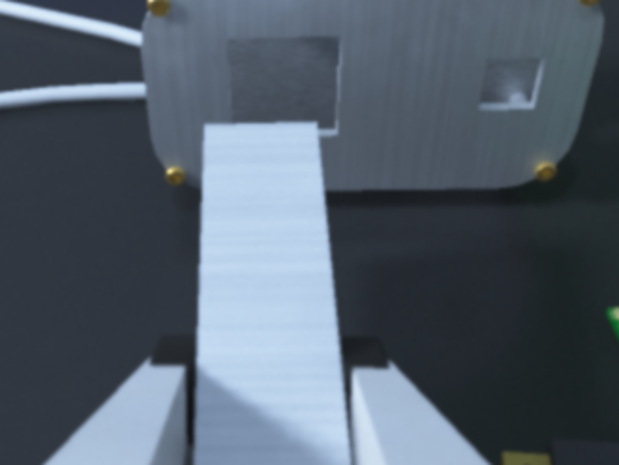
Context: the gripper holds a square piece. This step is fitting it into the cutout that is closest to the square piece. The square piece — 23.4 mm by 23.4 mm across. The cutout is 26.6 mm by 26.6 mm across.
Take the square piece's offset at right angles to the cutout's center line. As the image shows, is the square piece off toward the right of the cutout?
No
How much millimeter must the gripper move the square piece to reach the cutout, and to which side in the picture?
5 mm to the right
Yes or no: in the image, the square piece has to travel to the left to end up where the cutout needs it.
No
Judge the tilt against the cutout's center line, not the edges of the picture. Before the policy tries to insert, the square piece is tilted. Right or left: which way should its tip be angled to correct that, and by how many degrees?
Right, 2 degrees
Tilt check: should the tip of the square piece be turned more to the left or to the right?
right
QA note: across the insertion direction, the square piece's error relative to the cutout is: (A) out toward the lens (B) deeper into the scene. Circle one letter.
B
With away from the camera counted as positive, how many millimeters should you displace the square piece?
-1 mm
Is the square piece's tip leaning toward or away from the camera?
It's leaning toward the camera.
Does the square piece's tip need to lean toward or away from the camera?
It needs to lean away from the camera.
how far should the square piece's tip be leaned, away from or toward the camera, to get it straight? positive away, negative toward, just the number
+7°
